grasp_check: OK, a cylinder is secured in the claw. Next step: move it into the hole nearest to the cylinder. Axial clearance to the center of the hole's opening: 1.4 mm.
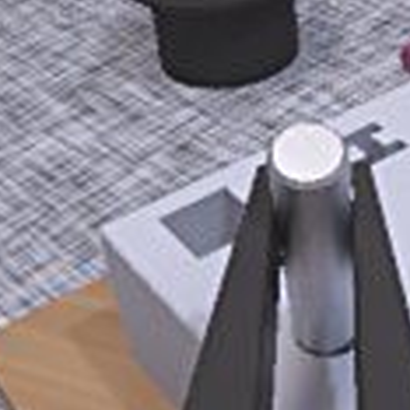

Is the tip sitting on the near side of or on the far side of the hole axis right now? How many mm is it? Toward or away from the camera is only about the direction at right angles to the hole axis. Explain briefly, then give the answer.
Tip at x=324, y=324, hole at x=329, y=329
Gap along the axis ≈ 1.4 mm
Pushed straight in, it lands at x=325, y=331
Its miss has a component of 1.5 px to the near side
Scale that way ≈ 4.87 px/mm
Offset = 1.5 / 4.87 = 0.3 mm
Final answer: near side, 0.3 mm
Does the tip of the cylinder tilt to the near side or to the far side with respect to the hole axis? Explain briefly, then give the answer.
Tip at x=324, y=324
30 mm back along its center line: x=313, y=209
If it were straight, that would be at x=307, y=153
The difference has a component of 45.6 px to the near side
At about 4.88 px/mm, that's 45.6 / 4.88 = 9.3 mm
Its back end leans asin(9.3 / 30) = 18° that way, so its tip points to the far side
Final answer: far side
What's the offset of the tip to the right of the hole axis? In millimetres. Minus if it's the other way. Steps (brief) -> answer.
Tip at x=324, y=324, hole at x=329, y=329
Gap along the axis ≈ 1.4 mm
Pushed straight in, it lands at x=325, y=331
Its miss has a component of 4.4 px left
Scale that way ≈ 6.95 px/mm
Offset = 4.4 / 6.95 = 0.6 mm
Final answer: -0.6
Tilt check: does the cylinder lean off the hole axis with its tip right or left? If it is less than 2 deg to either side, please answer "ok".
ok
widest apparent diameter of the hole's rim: 66 px
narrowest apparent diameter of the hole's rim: 46 px
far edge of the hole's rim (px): x=327, y=306
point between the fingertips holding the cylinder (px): x=316, y=197
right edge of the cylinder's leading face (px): x=351, y=321
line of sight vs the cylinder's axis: 28 deg
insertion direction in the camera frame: [0.05, 0.79, 0.61]
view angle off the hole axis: 45 deg
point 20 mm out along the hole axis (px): x=319, y=222
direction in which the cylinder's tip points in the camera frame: [0.01, 0.56, 0.83]
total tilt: 18 deg
